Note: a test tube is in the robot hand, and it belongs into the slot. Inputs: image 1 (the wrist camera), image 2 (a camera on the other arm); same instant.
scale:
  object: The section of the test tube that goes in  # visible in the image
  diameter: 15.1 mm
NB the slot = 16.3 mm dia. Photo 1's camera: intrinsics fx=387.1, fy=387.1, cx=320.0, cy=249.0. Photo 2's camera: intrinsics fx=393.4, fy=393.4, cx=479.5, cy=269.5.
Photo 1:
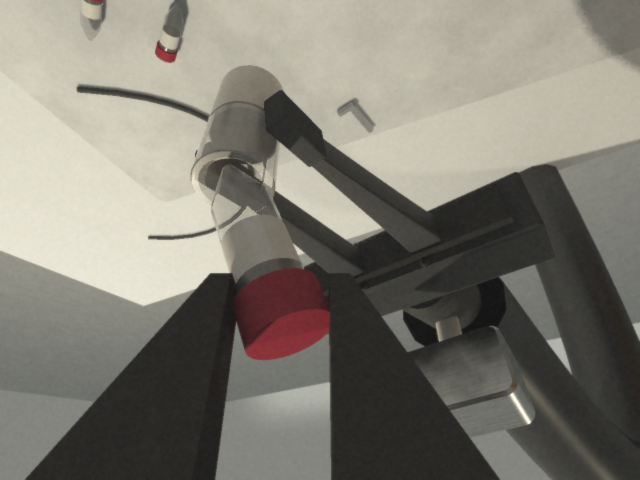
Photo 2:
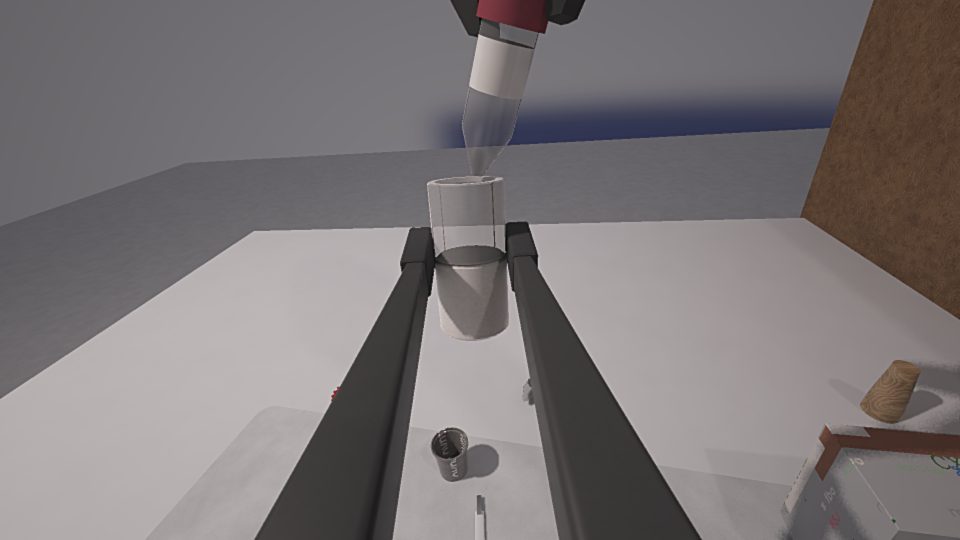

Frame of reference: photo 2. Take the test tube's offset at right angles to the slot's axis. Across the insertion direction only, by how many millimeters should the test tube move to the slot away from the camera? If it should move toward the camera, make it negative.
-4.9 mm
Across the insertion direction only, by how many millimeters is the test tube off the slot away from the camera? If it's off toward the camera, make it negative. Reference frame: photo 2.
+4.9 mm
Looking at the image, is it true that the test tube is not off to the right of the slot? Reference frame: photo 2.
No
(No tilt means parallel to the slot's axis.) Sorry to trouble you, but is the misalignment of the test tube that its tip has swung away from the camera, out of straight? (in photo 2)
Yes
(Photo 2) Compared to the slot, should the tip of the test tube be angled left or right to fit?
Right.
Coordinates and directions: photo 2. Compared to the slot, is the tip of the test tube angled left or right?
Left.
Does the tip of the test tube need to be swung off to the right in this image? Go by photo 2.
Yes.
